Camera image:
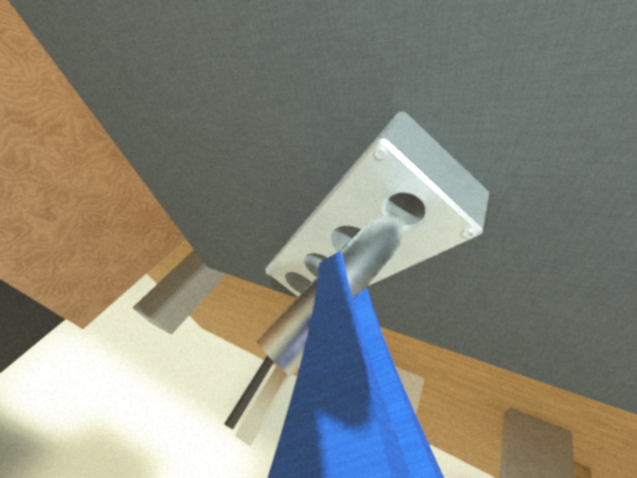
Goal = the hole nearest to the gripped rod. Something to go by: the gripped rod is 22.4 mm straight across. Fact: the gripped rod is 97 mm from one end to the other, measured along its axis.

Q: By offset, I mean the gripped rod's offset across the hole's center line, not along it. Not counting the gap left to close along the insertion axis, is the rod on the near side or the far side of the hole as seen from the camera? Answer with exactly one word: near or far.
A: far
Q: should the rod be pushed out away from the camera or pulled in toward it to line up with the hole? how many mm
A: pulled in toward the camera, 1.2 mm
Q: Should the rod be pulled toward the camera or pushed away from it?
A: pulled
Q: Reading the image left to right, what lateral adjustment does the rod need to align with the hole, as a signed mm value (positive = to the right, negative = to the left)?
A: +1.5 mm
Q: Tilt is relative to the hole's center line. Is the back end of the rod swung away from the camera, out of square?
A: Yes
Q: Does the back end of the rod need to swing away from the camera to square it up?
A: No
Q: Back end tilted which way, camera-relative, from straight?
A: Away from the camera.
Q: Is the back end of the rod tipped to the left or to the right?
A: left
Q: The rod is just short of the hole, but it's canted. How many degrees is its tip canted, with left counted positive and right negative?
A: -14°
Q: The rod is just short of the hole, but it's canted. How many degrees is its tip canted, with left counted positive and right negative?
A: -14°
